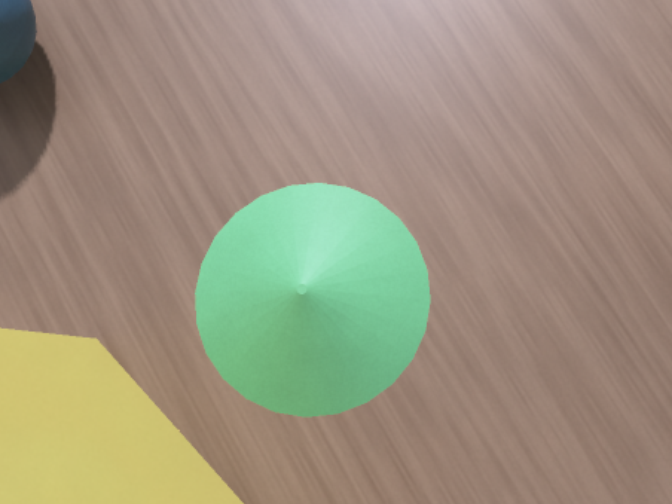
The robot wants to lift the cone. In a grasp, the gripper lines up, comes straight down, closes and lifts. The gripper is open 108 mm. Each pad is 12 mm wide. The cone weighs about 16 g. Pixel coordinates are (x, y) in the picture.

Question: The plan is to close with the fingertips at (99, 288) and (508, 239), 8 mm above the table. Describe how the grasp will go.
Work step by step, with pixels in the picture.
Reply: Way in: clear.
The fingers overlap it by 8 mm from their tips.
They meet a corner or a slope.
That's too steep for friction to hold.
Answer: It slips out of the fingers as they lift.
